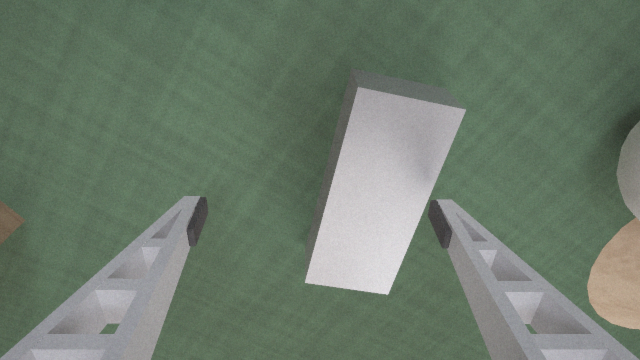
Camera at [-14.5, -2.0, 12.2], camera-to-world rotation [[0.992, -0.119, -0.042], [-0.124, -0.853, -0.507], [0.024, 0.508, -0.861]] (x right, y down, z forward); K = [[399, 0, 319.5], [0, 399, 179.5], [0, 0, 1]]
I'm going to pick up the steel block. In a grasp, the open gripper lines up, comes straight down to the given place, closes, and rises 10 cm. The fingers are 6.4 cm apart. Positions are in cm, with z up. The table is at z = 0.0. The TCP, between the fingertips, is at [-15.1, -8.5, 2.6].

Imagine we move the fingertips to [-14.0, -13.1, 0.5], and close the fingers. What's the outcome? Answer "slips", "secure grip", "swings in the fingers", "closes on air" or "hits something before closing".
slips

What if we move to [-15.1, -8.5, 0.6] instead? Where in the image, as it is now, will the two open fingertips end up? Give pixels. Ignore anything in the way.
[221, 170] and [413, 173]
